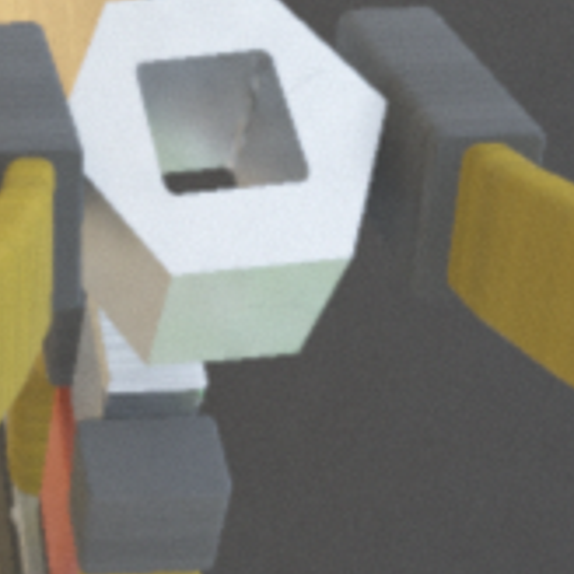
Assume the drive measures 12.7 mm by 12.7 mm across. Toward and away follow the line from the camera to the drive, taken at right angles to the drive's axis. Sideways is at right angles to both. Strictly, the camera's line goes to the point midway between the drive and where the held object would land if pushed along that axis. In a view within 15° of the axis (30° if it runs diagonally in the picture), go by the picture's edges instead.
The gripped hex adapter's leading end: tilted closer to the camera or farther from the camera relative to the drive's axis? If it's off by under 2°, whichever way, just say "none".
Farther

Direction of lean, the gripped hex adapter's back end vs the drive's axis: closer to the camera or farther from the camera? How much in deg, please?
Closer, 7.8°

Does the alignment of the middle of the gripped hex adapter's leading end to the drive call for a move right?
No

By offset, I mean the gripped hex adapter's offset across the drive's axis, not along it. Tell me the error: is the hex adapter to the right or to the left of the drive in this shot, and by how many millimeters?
To the right, 2 millimeters
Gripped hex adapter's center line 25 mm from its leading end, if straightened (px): (221, 102)

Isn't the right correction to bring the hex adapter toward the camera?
No
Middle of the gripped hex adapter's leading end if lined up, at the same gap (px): (176, 209)
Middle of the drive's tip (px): (145, 335)

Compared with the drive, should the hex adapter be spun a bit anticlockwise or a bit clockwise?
clockwise

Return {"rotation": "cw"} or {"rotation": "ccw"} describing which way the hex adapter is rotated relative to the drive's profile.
{"rotation": "ccw"}
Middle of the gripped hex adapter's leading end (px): (188, 230)
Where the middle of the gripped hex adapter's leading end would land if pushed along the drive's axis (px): (156, 354)
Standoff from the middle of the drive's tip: 32 mm
